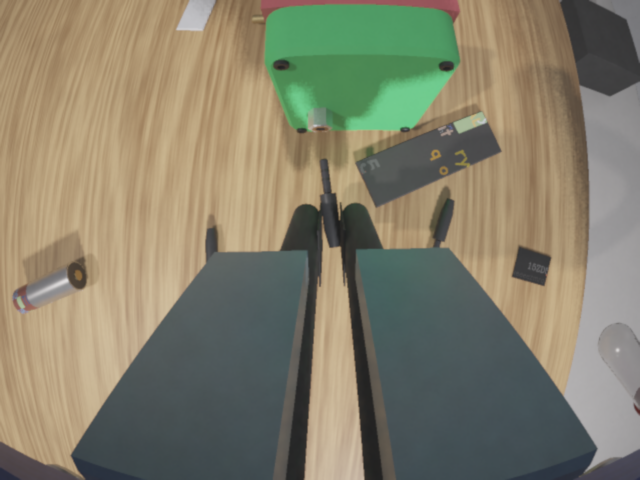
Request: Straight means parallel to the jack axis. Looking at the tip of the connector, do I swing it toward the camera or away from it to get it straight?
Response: Away
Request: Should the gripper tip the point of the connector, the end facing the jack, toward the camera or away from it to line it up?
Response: Away from it
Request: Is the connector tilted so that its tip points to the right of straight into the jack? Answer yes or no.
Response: no
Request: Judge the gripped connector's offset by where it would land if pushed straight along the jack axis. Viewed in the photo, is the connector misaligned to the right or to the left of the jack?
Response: Right
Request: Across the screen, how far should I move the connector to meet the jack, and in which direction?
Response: 0.9 mm to the left
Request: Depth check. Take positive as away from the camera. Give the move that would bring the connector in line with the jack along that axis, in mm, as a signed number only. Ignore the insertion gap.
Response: -2.6
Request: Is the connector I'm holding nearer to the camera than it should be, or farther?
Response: It's farther than it should be.
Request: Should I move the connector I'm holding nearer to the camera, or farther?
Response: I should move it nearer.
